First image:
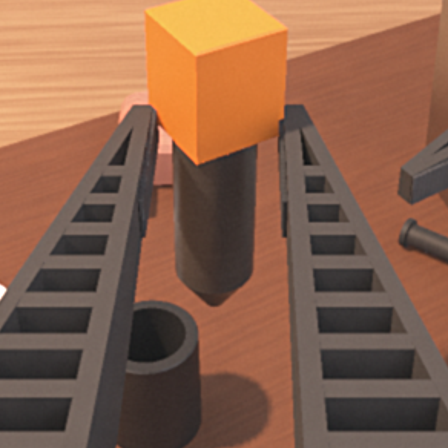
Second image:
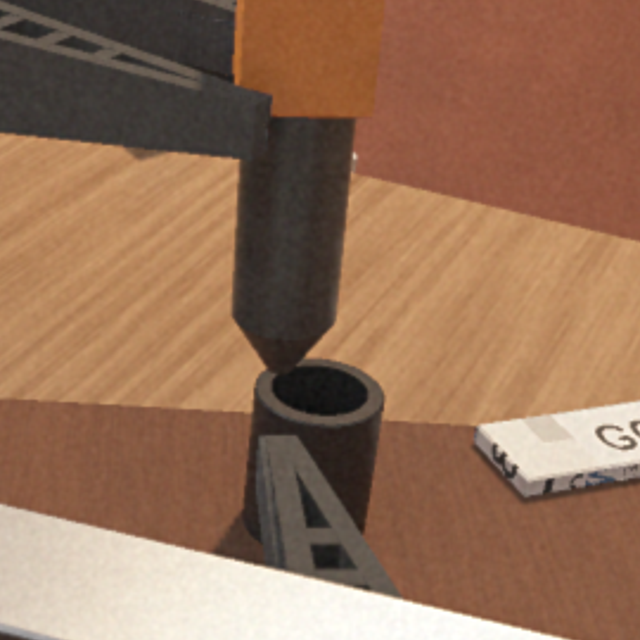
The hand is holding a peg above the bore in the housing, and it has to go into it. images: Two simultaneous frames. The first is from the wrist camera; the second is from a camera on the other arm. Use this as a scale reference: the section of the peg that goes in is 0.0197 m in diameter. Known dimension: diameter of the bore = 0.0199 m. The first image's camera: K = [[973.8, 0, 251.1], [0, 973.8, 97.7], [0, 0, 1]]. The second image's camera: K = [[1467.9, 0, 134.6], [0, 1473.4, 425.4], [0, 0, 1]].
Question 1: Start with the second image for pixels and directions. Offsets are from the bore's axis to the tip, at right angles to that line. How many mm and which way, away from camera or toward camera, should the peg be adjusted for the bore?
15.7 mm away from the camera.
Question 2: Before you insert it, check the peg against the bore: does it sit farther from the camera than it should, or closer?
Closer
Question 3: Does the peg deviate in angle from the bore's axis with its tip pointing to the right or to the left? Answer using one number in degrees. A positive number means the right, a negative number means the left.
1.5
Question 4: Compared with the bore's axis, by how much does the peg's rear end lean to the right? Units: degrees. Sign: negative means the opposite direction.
-1.5
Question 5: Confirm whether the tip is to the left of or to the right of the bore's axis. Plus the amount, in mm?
8.3 mm left
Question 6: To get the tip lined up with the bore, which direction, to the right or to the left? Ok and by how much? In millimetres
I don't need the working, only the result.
8.3 mm right
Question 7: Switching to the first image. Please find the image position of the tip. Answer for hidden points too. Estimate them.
(214, 300)
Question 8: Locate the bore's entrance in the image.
(148, 334)
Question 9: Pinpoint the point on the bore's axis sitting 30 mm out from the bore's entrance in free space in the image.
(141, 247)
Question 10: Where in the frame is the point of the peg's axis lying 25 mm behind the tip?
(214, 225)
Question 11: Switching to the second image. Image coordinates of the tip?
(279, 368)
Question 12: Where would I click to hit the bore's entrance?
(319, 389)
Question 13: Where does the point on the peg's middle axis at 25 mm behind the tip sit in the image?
(288, 249)
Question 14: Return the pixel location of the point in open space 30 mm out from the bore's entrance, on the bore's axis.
(336, 256)
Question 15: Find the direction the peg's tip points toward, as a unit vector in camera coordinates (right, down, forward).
[-0.01, 0.84, 0.55]
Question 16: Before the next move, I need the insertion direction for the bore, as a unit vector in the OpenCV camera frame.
[-0.04, 0.84, 0.54]
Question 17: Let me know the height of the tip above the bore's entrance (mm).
13.1
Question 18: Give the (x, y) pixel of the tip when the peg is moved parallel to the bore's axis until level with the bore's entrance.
(273, 426)
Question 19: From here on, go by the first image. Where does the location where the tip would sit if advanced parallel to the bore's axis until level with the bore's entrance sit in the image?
(215, 337)
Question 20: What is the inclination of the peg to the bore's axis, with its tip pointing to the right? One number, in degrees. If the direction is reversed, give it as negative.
-1.2
